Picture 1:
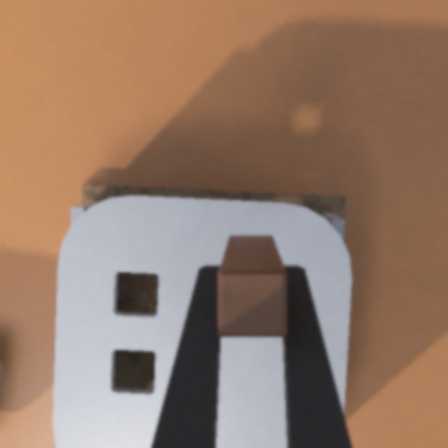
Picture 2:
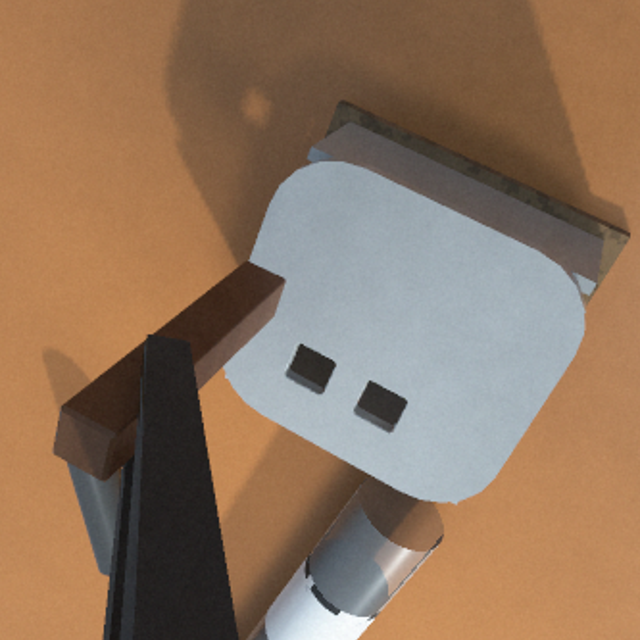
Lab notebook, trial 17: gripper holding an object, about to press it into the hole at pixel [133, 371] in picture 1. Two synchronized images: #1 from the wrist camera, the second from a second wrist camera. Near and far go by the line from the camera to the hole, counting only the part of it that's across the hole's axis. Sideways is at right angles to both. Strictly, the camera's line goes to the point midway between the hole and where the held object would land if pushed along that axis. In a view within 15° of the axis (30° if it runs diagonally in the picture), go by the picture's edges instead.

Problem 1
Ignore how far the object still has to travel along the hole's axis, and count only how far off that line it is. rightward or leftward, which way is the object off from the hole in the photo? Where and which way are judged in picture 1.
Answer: rightward
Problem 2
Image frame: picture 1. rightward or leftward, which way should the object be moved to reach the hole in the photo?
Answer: leftward
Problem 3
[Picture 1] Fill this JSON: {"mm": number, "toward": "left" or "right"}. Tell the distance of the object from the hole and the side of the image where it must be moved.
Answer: {"mm": 27.7, "toward": "left"}
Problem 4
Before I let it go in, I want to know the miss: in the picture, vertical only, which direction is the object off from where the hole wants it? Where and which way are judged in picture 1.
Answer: Up
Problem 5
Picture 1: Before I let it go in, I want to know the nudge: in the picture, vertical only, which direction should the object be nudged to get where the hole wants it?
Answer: Down
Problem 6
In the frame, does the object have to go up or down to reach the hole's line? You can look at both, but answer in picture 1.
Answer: It has to go down in the frame.
